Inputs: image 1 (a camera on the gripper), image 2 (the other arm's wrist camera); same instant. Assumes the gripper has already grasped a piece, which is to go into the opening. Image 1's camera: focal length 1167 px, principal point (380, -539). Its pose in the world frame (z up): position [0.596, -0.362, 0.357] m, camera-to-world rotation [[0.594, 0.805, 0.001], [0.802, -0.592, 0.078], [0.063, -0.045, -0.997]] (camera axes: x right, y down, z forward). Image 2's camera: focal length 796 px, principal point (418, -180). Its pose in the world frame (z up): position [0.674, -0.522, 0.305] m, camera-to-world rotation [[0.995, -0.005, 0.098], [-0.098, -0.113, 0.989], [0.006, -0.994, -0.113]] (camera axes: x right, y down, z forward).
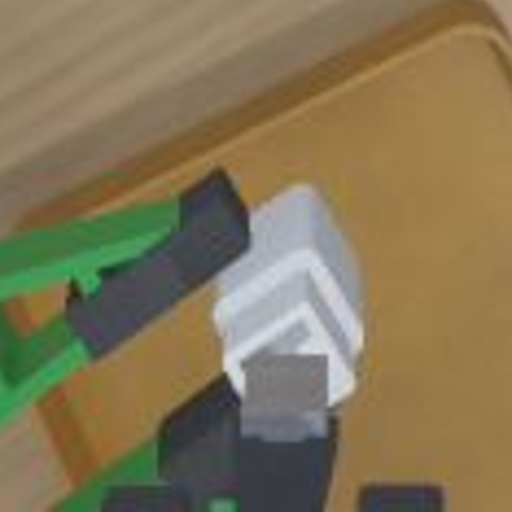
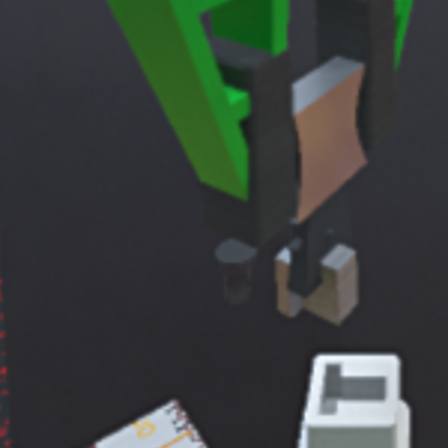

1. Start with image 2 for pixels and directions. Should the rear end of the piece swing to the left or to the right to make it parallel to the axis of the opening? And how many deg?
Right, 1°

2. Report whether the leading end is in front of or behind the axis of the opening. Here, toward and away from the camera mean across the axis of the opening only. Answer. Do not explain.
Behind

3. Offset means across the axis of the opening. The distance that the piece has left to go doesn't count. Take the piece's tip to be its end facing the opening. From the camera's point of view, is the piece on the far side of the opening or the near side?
The far side

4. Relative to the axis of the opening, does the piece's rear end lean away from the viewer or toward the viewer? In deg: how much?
Toward, 5°

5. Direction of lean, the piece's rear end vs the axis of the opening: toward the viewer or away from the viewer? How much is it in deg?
Toward, 5°

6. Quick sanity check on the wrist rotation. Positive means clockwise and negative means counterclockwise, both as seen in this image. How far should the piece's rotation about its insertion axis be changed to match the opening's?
-31°

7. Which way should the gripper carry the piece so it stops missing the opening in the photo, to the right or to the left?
It should carry it to the right.

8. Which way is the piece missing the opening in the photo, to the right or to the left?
It's missing it to the left.
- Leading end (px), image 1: (288, 392)
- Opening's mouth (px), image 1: (289, 373)
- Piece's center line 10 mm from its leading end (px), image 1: (281, 470)
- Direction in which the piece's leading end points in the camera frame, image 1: [-0.01, 0.02, 1.00]
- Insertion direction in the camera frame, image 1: [-0.08, 0.06, 0.99]
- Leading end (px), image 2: (322, 303)
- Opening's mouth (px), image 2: (353, 388)
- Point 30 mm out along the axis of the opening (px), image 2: (352, 177)
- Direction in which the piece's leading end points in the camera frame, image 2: [0.00, 0.99, 0.17]
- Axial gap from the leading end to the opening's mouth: 10.4 mm
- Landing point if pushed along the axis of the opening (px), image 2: (323, 374)
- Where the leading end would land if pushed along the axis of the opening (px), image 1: (288, 327)
